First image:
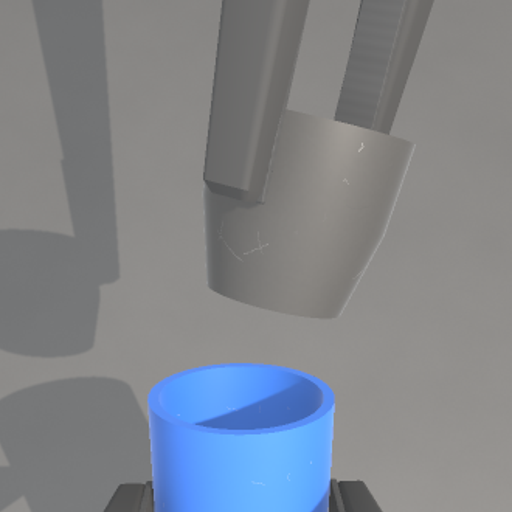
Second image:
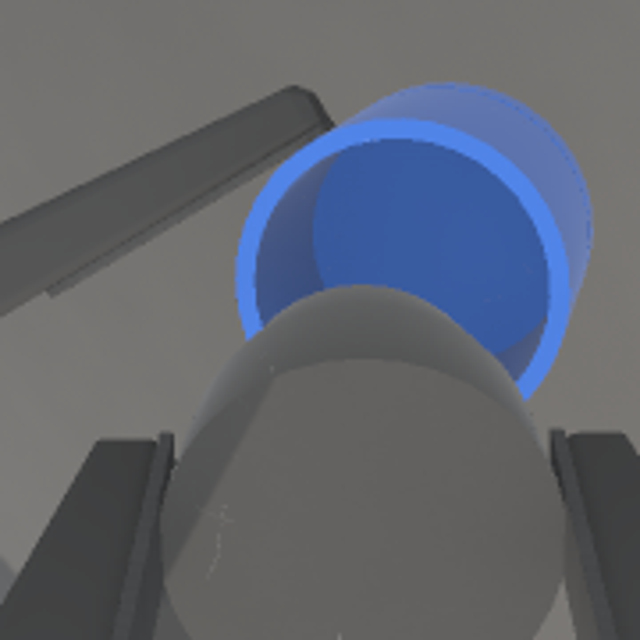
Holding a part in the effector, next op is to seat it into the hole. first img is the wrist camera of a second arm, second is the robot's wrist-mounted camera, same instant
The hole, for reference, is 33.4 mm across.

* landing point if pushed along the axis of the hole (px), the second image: (397, 352)
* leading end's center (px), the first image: (273, 298)
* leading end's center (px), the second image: (362, 402)
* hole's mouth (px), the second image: (400, 288)
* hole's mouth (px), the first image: (241, 395)
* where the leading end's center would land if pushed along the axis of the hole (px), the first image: (272, 403)
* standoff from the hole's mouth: 21.0 mm
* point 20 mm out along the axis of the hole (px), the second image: (367, 330)
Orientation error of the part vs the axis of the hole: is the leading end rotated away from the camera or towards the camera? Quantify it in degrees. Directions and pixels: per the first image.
towards, 6 degrees
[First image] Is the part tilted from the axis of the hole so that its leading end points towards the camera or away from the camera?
towards
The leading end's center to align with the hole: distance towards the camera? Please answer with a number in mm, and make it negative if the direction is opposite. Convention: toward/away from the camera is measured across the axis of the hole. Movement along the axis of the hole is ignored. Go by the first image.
-4.0
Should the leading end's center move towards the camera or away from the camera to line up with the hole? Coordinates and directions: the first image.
away
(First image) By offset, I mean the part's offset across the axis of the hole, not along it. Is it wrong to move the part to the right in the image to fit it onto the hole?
Yes
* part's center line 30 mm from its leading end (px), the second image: (363, 543)
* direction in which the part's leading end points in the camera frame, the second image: [-0.04, -0.40, 0.92]
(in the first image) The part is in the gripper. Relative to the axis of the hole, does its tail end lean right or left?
right
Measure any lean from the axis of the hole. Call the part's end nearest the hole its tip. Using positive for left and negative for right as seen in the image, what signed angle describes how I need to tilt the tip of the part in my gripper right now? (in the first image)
-12°
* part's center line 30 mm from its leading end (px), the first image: (314, 125)
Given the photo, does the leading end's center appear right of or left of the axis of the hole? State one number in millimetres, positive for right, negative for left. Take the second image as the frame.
-0.4
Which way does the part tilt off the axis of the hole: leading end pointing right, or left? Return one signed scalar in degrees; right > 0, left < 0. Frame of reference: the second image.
-11
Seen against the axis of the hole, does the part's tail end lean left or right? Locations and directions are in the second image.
right
